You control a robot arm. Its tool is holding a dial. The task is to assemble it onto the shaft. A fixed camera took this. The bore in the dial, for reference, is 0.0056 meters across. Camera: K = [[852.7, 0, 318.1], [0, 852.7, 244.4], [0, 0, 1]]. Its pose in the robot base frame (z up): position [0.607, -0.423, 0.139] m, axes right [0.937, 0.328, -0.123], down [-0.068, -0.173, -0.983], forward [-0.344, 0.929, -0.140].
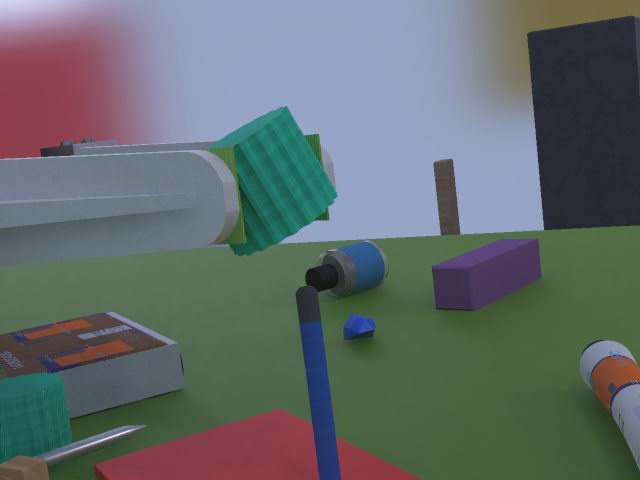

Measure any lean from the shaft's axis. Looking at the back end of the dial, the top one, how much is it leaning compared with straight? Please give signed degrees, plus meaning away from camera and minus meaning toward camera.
-8°
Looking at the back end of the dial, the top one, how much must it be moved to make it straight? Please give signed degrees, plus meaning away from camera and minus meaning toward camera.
+8°
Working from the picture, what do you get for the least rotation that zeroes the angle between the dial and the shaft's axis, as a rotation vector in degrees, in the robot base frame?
[-15, 19, 0]
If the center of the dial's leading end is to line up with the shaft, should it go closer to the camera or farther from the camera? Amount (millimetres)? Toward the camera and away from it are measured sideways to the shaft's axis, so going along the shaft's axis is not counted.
farther, 1.8 mm
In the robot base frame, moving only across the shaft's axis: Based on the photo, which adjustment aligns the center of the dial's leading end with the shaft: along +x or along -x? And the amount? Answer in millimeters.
+x, 1.8 mm
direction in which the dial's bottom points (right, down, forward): [0.50, 0.83, 0.26]
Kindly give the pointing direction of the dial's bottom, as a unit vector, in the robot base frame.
[0.32, 0.26, -0.91]
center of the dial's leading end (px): x=285, y=223
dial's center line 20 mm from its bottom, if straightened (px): x=274, y=137
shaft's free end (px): x=305, y=287
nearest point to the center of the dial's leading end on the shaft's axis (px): x=297, y=220
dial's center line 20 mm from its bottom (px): x=241, y=149
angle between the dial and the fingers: 77°
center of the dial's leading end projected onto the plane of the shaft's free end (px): x=294, y=290
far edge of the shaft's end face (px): x=305, y=285
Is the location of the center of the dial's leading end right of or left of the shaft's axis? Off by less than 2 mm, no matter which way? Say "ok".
left
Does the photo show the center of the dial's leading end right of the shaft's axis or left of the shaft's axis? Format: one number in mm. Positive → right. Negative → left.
-2.7
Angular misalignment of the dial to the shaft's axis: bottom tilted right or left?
right
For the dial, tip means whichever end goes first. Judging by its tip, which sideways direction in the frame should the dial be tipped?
Left
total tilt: 24°
